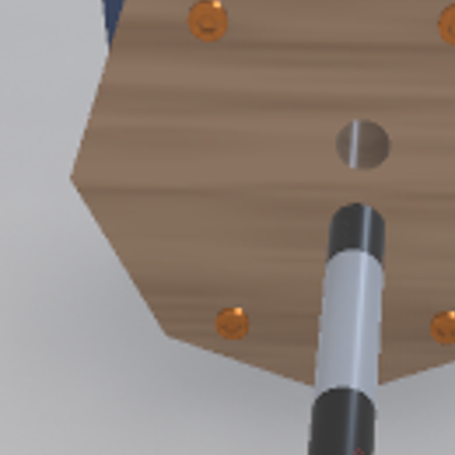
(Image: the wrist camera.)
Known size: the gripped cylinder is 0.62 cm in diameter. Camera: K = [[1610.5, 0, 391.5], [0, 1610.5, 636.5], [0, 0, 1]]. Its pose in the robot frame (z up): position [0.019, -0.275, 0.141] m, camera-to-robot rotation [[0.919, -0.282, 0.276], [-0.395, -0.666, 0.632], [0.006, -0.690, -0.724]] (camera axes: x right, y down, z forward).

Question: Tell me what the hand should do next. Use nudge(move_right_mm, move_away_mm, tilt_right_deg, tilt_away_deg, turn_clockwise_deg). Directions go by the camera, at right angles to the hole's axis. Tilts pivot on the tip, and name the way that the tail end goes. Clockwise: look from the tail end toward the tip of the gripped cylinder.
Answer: nudge(0.0, 0.0, 0, 0, 0)
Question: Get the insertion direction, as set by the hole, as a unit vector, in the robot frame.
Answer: [0.42, 0.91, 0.00]
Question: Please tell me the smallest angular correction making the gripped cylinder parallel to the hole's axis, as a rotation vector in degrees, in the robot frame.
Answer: [0, 0, 0]
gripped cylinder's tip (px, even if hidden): [357, 225]
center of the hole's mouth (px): [363, 145]
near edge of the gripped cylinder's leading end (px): [359, 205]
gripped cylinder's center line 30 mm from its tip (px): [345, 392]
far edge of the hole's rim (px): [361, 169]
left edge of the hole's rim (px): [335, 143]
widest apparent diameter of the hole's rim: 55 px
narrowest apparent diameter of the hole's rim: 49 px
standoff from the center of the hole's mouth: 17 mm
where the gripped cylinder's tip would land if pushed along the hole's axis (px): [363, 145]
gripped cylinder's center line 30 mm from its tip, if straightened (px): [345, 392]
